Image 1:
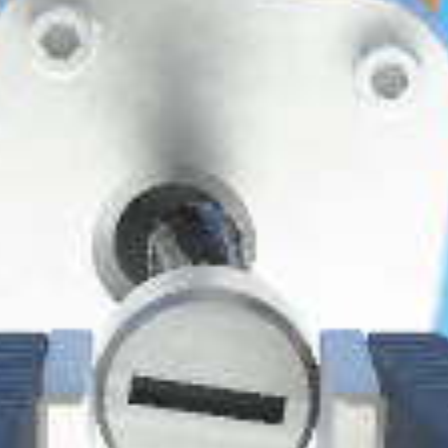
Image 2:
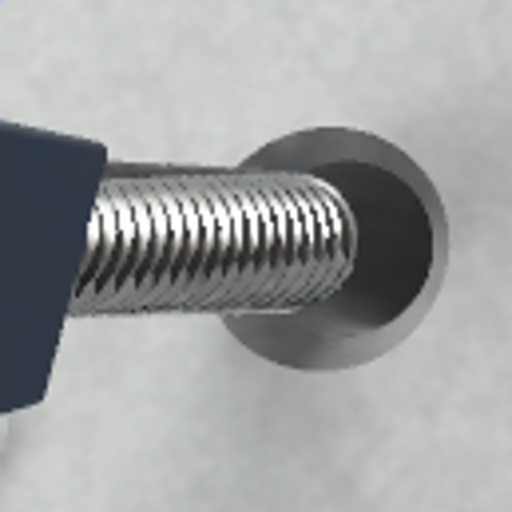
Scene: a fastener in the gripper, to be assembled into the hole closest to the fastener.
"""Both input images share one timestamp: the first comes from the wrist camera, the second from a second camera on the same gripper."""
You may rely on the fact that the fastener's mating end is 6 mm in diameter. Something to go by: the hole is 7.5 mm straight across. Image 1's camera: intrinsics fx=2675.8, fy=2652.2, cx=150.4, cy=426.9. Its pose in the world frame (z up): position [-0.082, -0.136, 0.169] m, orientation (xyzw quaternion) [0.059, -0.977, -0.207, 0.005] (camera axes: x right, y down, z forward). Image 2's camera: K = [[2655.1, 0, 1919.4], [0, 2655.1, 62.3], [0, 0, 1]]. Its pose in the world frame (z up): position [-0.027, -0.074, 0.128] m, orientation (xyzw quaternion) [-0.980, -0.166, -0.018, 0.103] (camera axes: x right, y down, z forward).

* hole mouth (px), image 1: [173, 246]
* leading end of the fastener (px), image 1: [195, 247]
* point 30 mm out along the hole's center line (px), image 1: [179, 373]
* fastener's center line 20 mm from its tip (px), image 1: [201, 326]
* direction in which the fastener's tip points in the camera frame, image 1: [0.00, -0.28, 0.96]
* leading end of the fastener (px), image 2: [292, 241]
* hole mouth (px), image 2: [325, 248]
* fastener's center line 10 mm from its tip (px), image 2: [140, 239]
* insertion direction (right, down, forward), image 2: [-0.03, 0.08, 1.00]
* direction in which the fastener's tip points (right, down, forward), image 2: [-0.03, 0.08, 1.00]
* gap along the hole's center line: 0 mm
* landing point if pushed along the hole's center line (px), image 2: [294, 242]
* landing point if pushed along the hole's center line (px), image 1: [195, 246]

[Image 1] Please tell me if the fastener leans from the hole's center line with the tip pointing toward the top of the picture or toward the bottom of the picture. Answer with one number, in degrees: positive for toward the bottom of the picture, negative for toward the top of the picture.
0.0
